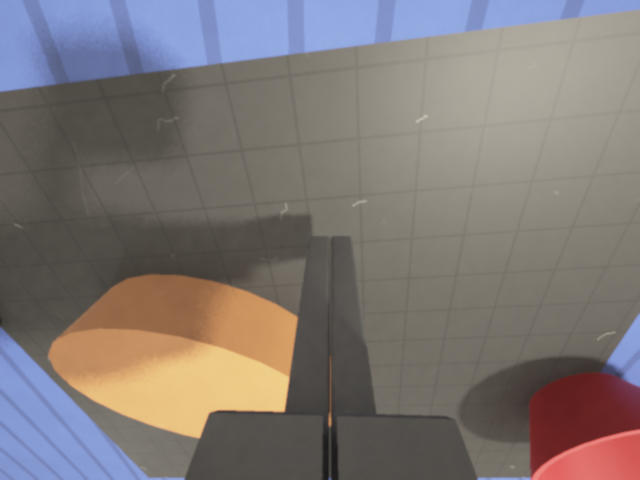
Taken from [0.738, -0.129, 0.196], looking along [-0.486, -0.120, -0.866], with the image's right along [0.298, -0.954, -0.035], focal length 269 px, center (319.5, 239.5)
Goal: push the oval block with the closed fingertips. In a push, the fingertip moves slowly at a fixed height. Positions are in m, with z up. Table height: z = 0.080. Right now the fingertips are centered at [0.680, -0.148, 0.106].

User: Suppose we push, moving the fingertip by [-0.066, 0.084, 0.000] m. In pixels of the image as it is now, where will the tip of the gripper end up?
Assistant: [124, 320]

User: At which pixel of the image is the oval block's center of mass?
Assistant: [214, 364]

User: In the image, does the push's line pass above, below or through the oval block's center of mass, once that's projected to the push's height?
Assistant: Above it

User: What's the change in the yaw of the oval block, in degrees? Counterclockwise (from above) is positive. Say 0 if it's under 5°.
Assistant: 18
